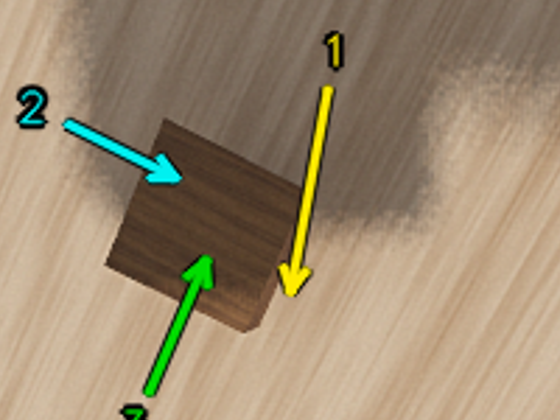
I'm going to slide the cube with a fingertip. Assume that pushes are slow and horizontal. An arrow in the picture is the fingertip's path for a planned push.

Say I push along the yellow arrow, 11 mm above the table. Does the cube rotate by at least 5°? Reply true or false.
true
